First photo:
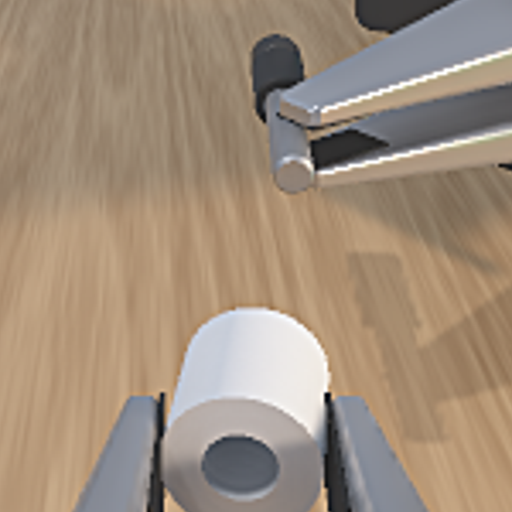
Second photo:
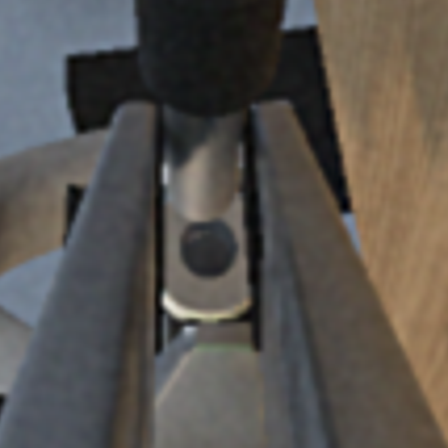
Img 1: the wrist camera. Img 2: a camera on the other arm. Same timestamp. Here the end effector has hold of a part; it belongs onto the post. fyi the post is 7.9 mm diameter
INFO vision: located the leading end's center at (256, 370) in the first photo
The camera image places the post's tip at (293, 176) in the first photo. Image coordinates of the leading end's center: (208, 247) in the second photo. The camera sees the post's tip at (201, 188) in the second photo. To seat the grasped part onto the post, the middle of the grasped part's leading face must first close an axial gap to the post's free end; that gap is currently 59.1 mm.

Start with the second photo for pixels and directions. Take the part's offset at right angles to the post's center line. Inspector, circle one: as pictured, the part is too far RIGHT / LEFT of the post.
Right
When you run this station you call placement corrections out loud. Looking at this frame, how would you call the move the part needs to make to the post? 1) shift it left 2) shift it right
1
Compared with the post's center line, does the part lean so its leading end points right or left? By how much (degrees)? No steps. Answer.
right, 1°
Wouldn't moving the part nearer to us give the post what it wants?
Yes
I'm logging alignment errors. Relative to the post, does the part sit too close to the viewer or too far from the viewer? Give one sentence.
It sits too far from the viewer.
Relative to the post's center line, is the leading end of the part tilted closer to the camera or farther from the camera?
closer
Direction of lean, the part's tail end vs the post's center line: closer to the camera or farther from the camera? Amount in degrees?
farther, 7°
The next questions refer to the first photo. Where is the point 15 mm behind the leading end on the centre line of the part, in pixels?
(244, 442)
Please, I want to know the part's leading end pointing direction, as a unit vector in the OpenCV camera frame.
[0.13, -0.33, 0.94]
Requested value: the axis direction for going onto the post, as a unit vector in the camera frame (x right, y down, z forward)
[0.01, -0.33, 0.94]
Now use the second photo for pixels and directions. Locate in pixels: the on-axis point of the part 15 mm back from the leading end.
(206, 260)
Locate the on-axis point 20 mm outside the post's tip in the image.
(199, 236)
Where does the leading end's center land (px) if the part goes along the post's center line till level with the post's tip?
(217, 113)
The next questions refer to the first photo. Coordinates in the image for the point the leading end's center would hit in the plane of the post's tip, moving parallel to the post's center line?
(247, 186)
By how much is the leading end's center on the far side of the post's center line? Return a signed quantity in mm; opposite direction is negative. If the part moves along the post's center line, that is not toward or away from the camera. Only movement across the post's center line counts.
1.0
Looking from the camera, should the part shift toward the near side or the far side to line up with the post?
Near side
